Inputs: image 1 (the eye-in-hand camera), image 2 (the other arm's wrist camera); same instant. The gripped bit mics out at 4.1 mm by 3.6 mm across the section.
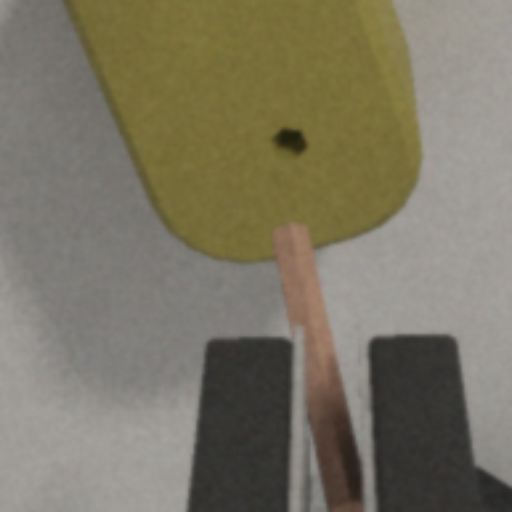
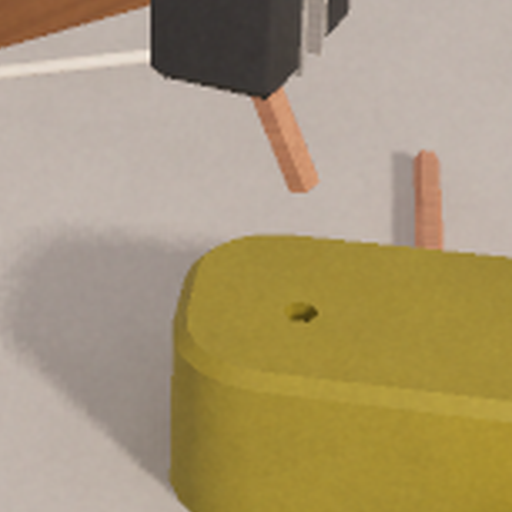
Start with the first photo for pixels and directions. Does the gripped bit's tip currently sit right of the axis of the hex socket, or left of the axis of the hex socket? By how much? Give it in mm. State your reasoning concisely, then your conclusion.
Tip at x=289, y=233, hex socket at x=289, y=143
Gap along the axis ≈ 18.2 mm
Pushed straight in, it lands at x=293, y=146
Its miss has a component of 4.2 px right
Scale that way ≈ 8.8 px/mm
Offset = 4.2 / 8.8 = 0.5 mm
=> right, 0.5 mm

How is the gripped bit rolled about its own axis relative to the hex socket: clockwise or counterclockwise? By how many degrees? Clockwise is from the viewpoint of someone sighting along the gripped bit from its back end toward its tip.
clockwise, 16°

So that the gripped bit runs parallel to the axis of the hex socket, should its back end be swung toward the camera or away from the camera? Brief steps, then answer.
If it were straight, the gripped bit would be seen about 32° from end-on
It's seen about 51° from end-on
Its back end leans 51 - 32 = 19° away from the camera, so its tip points toward the camera
=> toward

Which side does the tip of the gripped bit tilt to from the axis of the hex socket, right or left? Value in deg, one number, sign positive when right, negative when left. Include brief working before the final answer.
Tip at x=289, y=233
20 mm back along its center line: x=326, y=404
If it were straight, that would be at x=284, y=355
The difference has a component of 45.0 px right
At about 11.09 px/mm, that's 45.0 / 11.09 = 4.1 mm
Its back end leans asin(4.1 / 20) = 12° that way, so its tip points left
=> -12
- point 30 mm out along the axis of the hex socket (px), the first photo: x=281, y=298
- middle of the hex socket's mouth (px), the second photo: x=300, y=312
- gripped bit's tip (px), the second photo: x=304, y=184
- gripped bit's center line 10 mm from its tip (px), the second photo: x=276, y=114
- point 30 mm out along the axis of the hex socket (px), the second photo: x=314, y=93
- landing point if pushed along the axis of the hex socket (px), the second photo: x=296, y=313

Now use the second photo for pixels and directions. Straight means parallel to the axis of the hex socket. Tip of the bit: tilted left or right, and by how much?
Right by 21°
